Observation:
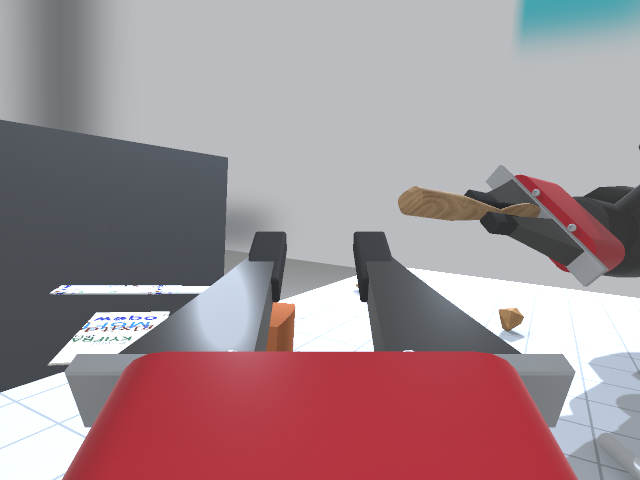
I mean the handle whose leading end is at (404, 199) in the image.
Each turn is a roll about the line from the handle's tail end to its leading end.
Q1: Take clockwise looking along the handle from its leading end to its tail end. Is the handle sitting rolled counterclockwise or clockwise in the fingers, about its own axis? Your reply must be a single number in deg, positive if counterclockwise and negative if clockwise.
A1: -13

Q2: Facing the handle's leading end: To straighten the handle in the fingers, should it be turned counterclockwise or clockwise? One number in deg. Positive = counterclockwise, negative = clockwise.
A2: 13

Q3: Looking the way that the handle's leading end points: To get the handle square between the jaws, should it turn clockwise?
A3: Yes

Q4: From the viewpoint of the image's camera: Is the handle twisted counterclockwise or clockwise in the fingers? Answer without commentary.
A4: Clockwise
